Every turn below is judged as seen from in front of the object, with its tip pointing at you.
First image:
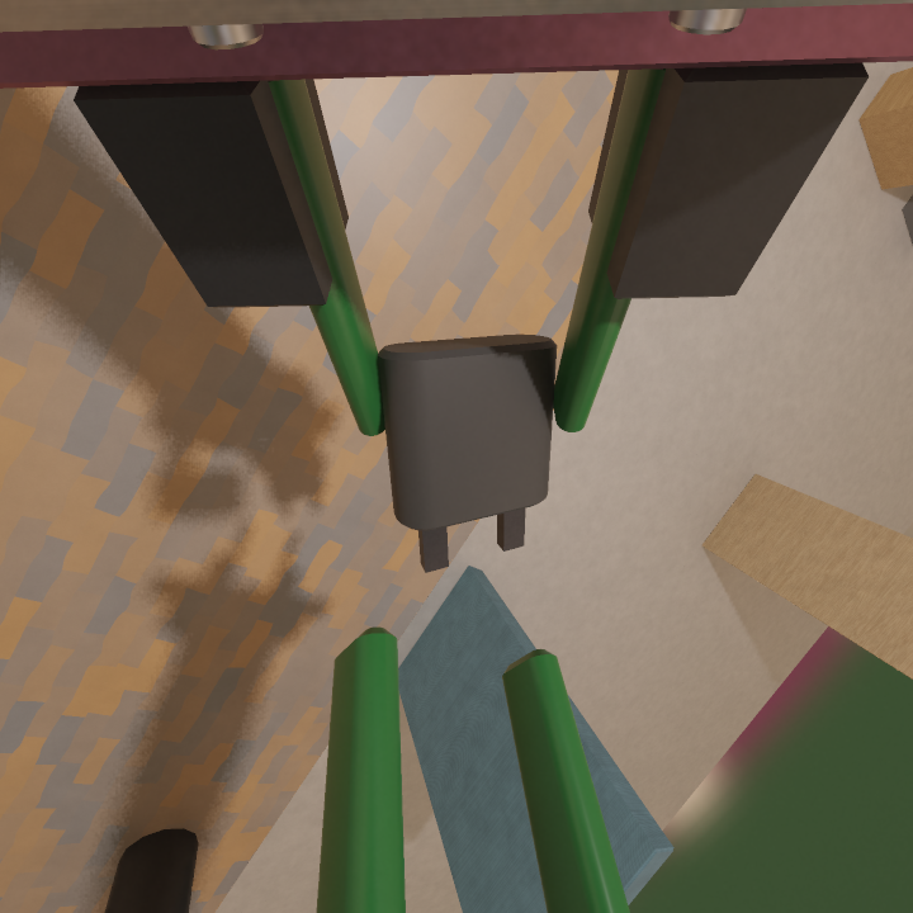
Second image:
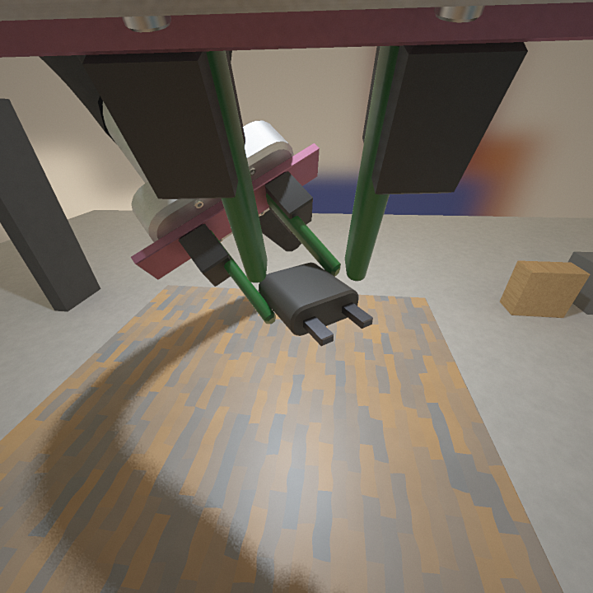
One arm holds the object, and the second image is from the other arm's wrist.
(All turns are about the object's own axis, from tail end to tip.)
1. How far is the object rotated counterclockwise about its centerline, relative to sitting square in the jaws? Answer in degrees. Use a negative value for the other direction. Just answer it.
-22.7
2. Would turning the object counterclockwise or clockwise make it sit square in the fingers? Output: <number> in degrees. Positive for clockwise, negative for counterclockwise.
-22.7
